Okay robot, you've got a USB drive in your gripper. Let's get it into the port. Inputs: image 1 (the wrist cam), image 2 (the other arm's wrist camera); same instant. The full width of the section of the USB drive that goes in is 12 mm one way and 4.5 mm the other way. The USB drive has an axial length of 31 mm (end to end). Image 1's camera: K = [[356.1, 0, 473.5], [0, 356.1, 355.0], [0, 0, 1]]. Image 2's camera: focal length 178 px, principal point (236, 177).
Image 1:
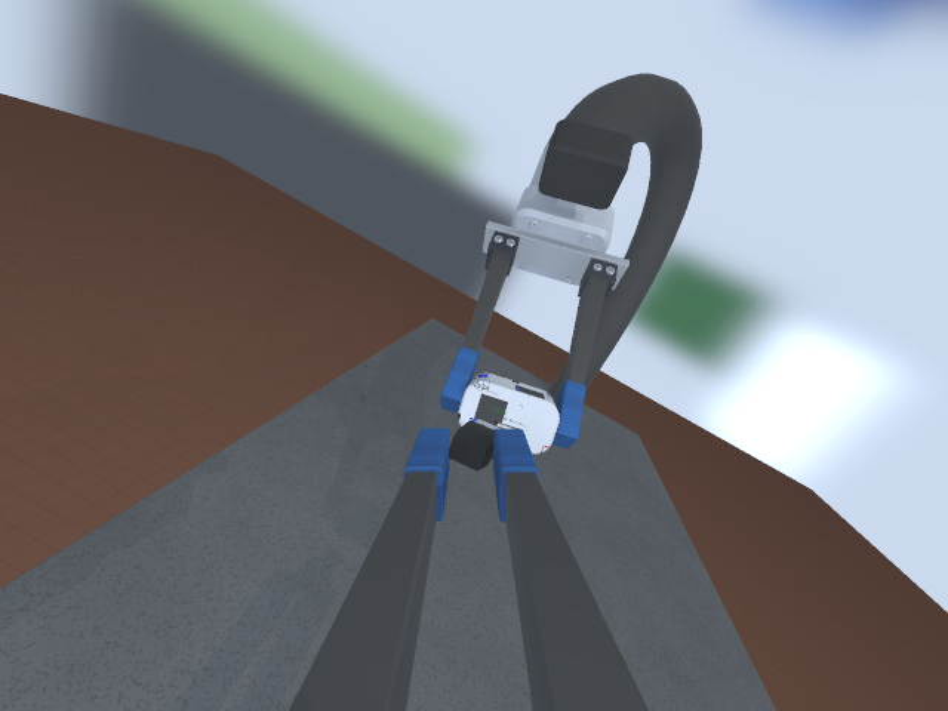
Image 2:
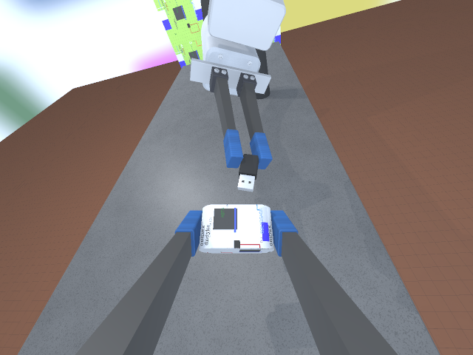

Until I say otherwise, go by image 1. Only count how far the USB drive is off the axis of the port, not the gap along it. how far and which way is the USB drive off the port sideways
7.3 mm left

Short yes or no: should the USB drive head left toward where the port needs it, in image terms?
No

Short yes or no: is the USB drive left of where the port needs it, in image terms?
Yes

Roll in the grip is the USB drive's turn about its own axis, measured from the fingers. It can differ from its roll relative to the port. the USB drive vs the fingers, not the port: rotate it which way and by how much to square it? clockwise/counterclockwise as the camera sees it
counterclockwise, 18°

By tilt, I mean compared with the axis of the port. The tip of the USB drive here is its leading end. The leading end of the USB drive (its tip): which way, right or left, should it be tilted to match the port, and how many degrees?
Left, 11°

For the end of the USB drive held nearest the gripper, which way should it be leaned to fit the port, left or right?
right

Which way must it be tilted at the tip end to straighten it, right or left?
left

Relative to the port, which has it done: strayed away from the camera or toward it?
toward

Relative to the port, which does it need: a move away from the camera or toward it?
away

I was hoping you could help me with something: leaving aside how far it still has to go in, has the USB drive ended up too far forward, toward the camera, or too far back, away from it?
forward
